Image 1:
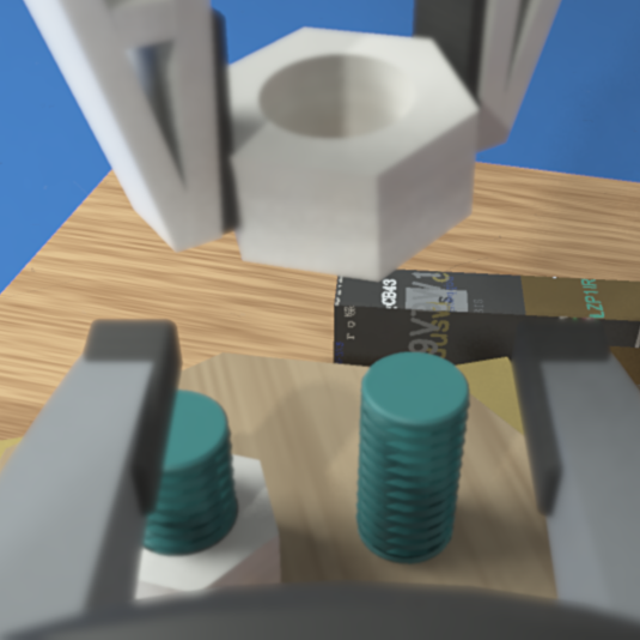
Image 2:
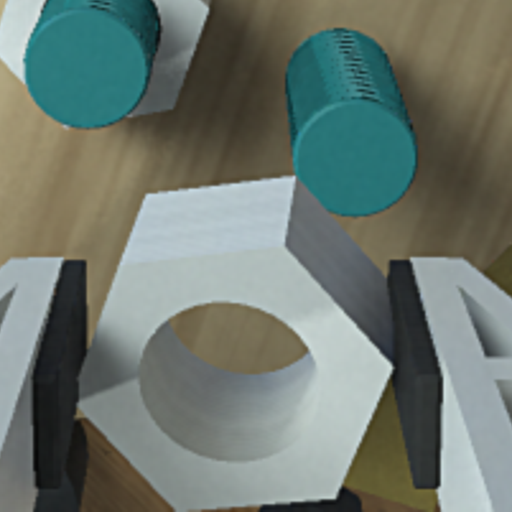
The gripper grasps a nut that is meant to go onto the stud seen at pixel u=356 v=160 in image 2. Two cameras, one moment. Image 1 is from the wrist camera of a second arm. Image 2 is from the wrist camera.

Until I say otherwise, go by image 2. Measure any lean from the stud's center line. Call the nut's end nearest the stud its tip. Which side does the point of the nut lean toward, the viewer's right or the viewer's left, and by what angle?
The viewer's right, 7°

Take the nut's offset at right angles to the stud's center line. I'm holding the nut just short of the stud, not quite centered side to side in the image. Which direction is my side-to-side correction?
Rightward.

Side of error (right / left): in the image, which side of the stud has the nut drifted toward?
Left

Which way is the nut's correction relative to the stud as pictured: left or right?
Right

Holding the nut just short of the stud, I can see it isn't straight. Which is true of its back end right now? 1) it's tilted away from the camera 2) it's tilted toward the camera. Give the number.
1
